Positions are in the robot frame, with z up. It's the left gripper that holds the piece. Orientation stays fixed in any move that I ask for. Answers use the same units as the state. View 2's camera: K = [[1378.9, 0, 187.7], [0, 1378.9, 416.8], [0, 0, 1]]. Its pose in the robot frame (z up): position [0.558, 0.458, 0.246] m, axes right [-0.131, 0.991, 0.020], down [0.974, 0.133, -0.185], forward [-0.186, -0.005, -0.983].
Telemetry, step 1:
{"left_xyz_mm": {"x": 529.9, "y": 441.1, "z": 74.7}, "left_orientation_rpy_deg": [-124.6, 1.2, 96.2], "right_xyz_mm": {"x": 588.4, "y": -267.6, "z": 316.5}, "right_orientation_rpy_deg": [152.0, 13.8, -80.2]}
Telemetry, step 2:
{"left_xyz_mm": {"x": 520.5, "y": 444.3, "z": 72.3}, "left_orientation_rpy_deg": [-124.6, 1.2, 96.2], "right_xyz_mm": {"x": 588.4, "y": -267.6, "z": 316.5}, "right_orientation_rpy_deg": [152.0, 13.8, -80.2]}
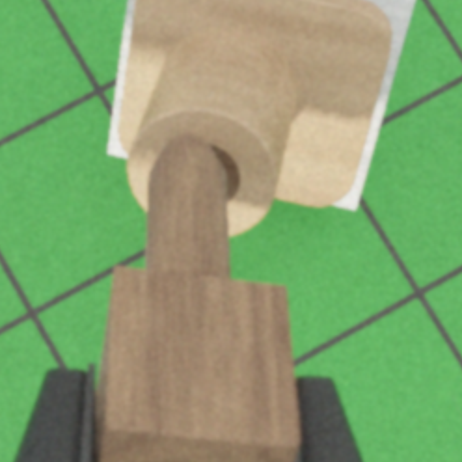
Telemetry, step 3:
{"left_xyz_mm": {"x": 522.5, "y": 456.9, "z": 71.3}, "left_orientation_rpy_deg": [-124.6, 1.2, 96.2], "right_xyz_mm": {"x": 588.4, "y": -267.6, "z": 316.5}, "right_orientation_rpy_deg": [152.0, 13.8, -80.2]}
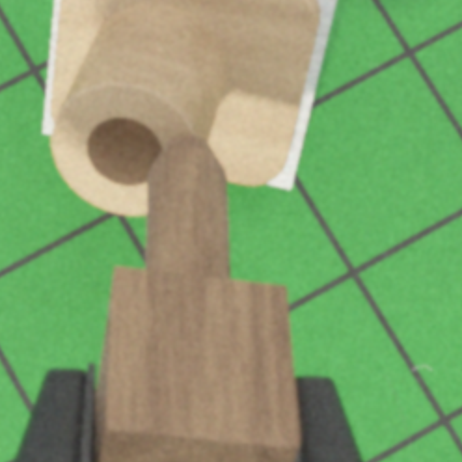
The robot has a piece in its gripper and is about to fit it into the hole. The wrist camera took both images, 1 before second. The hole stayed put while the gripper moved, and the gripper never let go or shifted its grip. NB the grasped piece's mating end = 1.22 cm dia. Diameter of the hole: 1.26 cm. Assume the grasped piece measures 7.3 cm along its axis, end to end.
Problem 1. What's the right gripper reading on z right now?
316.5 mm
